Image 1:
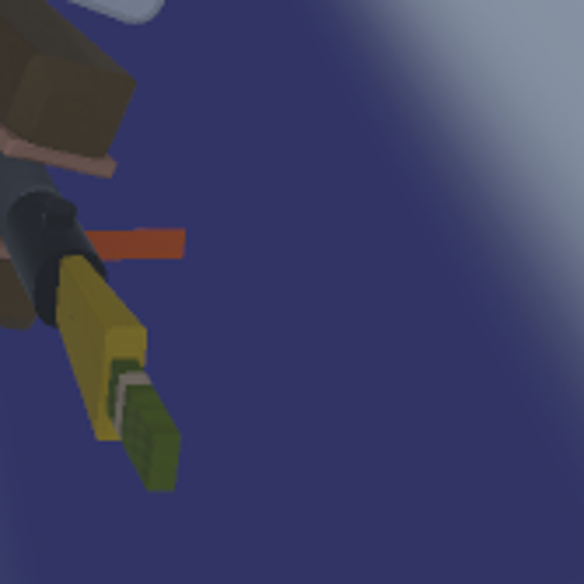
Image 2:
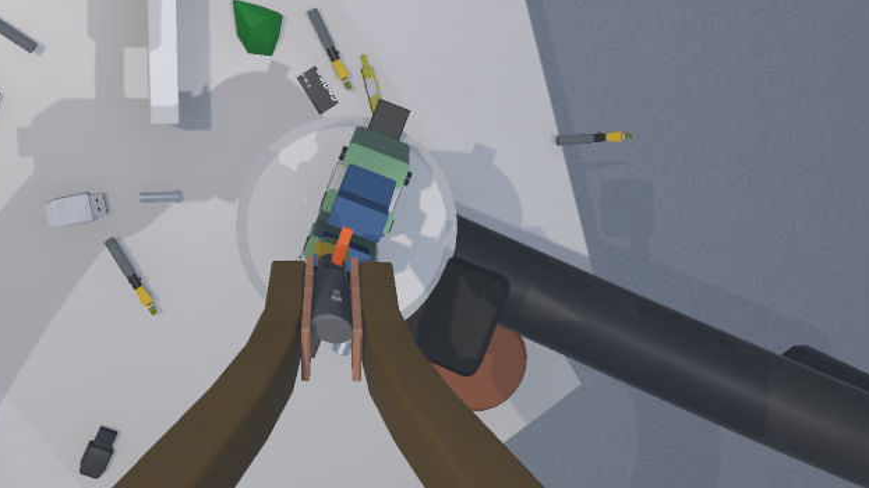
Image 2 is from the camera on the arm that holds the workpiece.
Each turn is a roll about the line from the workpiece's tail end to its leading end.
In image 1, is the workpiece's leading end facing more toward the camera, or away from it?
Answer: toward
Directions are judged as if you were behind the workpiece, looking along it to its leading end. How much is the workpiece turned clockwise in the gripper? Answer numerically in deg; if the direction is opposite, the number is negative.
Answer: +18
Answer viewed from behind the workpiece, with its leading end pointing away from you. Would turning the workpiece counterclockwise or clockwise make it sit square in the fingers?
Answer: counterclockwise
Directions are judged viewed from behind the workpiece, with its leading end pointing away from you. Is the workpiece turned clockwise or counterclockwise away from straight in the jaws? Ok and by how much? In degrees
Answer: clockwise, 18°
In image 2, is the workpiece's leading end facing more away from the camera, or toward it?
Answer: away
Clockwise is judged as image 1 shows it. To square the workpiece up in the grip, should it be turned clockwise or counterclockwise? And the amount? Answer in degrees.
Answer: clockwise, 18°
